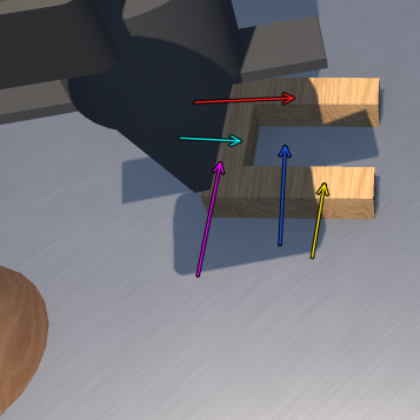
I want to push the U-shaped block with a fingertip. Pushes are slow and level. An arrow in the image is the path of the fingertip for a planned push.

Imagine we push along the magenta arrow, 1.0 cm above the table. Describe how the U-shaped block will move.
It slides, and turns clockwise by about 20° (seen from above).
